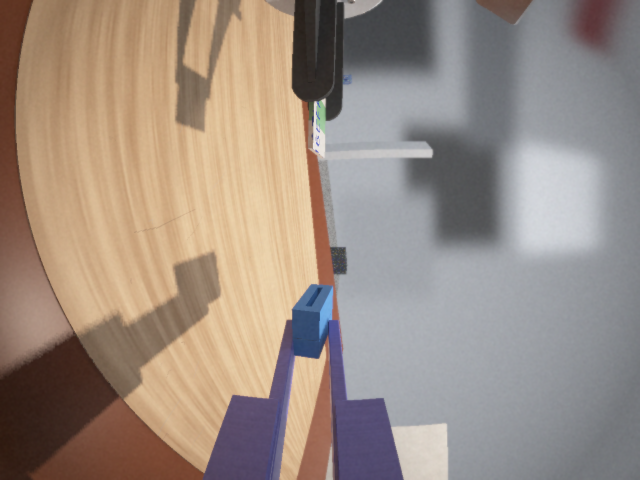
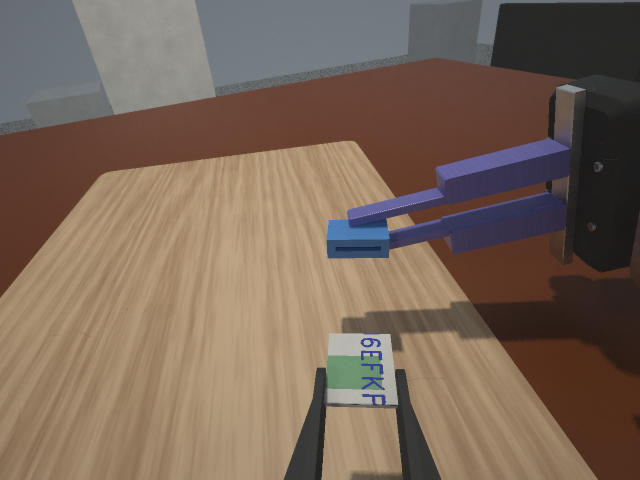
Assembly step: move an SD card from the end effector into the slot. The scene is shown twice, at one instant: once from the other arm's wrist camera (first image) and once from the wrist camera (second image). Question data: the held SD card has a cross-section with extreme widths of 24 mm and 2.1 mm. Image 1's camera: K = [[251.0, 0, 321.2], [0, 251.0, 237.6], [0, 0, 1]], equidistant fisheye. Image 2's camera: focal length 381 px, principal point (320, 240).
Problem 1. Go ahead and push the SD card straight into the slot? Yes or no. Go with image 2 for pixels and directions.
Yes. It's lined up and straight, so slide it straight in.
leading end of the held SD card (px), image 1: (317, 153)
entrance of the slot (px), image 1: (314, 296)
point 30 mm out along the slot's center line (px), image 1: (315, 232)
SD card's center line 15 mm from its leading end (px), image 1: (317, 121)
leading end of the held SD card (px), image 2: (359, 335)
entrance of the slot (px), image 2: (357, 249)
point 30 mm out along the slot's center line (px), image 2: (358, 282)
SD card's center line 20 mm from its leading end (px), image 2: (360, 375)
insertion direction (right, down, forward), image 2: [0.08, -0.51, 0.86]
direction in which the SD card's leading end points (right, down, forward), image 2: [0.08, -0.51, 0.86]
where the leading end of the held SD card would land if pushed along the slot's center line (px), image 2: (357, 249)
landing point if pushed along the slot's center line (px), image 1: (314, 296)

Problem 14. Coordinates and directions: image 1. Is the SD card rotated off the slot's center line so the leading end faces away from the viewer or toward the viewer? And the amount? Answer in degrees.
0°
